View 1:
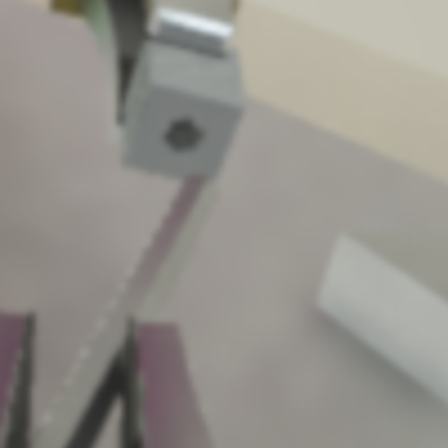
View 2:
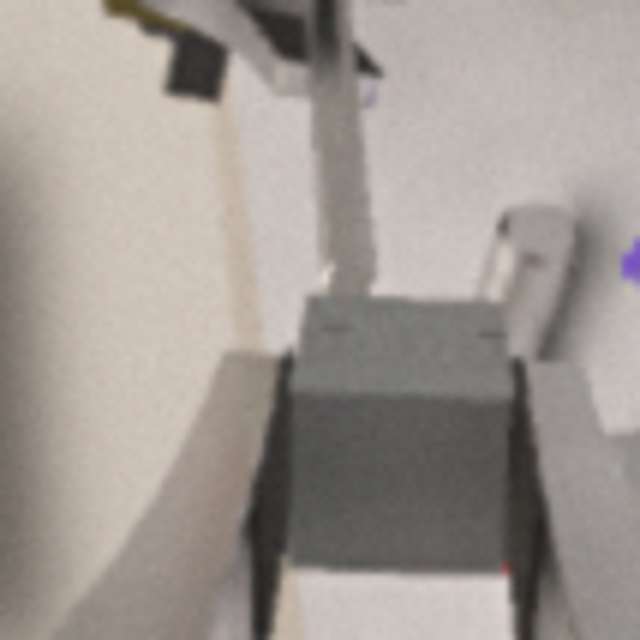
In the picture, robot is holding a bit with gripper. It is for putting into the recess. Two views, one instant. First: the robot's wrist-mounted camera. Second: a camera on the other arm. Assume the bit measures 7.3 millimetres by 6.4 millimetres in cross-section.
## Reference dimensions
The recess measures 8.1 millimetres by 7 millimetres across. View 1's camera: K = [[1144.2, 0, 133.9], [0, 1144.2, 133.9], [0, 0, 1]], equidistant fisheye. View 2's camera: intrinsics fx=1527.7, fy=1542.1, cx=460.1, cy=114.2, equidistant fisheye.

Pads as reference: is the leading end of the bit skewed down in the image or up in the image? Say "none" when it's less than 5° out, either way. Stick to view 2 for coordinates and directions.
down

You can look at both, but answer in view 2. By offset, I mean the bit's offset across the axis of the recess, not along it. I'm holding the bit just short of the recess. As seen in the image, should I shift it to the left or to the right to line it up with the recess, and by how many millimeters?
To the right, 6.9 mm

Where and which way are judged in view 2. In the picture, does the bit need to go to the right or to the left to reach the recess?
It needs to go to the right.

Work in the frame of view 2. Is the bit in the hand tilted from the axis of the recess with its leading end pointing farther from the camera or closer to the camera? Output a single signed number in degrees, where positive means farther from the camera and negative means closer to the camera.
17.0

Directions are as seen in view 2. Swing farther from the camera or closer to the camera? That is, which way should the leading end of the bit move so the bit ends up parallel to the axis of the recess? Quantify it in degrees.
17.0° closer
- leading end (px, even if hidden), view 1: (199, 190)
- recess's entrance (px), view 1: (183, 137)
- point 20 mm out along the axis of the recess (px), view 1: (186, 196)
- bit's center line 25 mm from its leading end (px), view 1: (165, 255)
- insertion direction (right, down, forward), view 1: [0.01, -0.53, 0.85]
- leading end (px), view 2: (349, 282)
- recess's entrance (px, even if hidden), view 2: (402, 379)
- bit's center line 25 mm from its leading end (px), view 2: (340, 167)
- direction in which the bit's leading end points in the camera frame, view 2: [0.11, 0.53, -0.84]
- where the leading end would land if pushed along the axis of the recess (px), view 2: (337, 376)
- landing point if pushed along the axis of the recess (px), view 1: (193, 108)

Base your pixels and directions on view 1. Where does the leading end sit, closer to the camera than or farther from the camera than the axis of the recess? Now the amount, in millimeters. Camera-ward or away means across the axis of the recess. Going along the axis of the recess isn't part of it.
6.5 mm closer

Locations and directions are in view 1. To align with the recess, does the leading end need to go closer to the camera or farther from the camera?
farther
